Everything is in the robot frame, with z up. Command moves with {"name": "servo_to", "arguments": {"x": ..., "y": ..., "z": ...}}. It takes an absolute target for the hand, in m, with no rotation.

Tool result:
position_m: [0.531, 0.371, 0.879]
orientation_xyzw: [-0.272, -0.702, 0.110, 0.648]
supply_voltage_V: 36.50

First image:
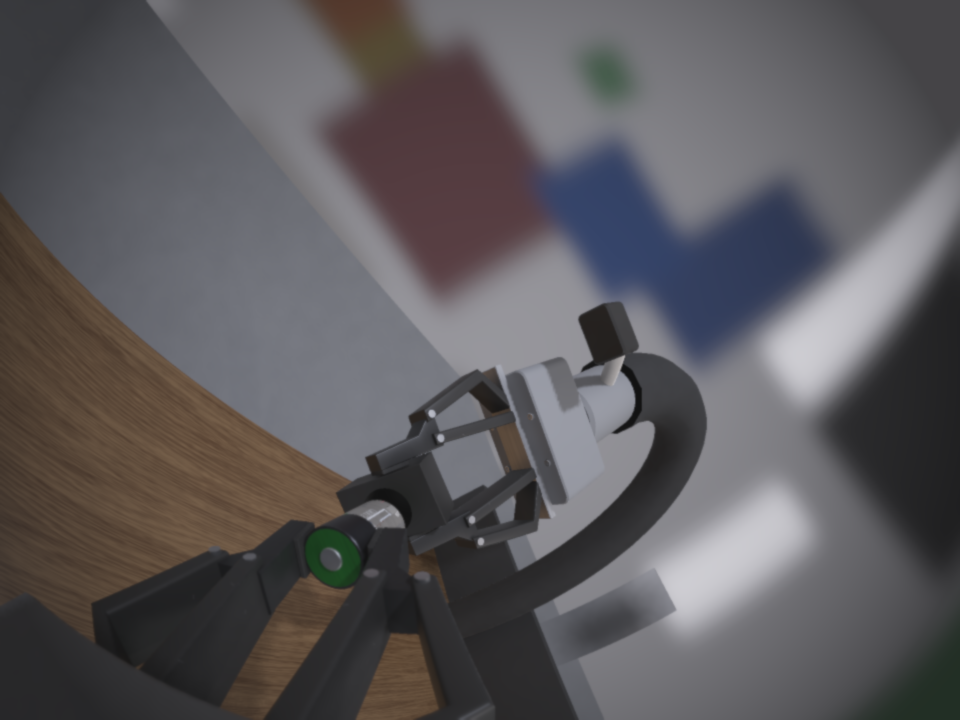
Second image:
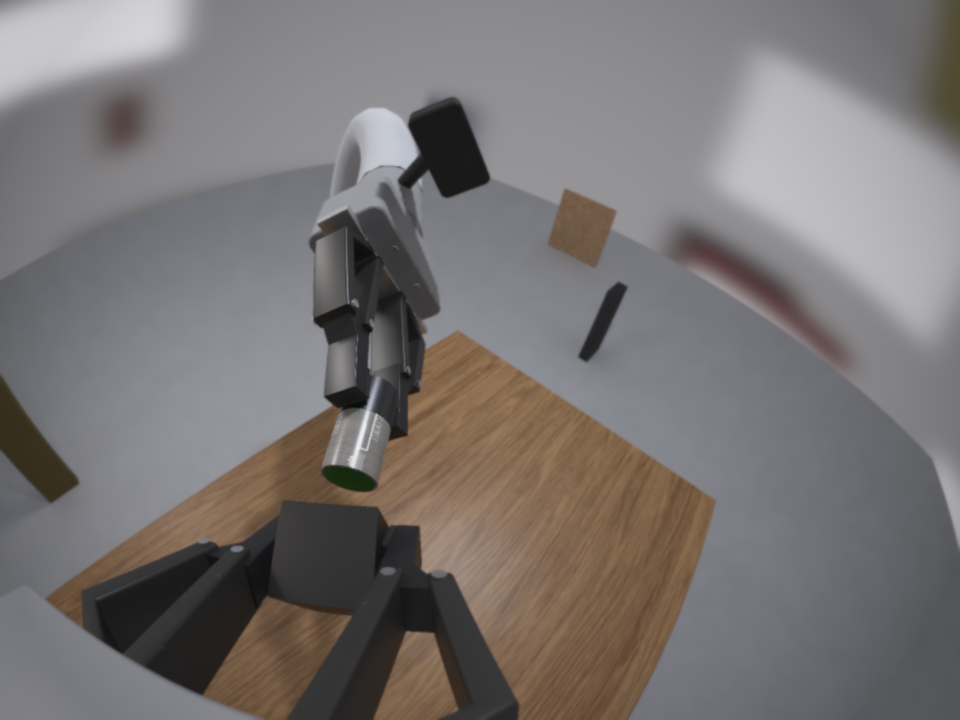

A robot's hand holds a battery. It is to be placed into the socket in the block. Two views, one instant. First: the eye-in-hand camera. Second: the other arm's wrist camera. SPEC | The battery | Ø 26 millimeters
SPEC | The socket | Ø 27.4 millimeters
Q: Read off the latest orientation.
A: [-0.272, -0.702, 0.110, 0.648]
